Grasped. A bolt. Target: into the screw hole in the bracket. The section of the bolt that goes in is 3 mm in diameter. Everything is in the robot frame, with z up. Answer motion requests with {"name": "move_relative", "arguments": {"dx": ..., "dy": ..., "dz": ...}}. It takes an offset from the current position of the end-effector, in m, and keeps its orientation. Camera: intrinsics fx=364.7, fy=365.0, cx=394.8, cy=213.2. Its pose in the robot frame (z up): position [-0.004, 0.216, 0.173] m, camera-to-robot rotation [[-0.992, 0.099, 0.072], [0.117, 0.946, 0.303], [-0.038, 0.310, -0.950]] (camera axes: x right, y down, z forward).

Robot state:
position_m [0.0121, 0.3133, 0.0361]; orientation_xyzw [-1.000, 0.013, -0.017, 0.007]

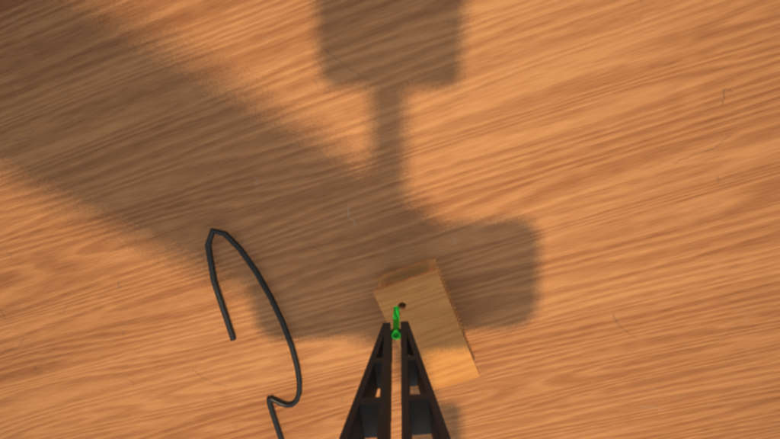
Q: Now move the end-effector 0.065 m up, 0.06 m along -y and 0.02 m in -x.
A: {"name": "move_relative", "arguments": {"dx": -0.0200, "dy": -0.0600, "dz": 0.0650}}

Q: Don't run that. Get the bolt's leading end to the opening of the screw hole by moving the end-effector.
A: {"name": "move_relative", "arguments": {"dx": -0.0026, "dy": 0.0015, "dz": -0.0041}}

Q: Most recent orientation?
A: [-1.000, 0.013, -0.017, 0.007]
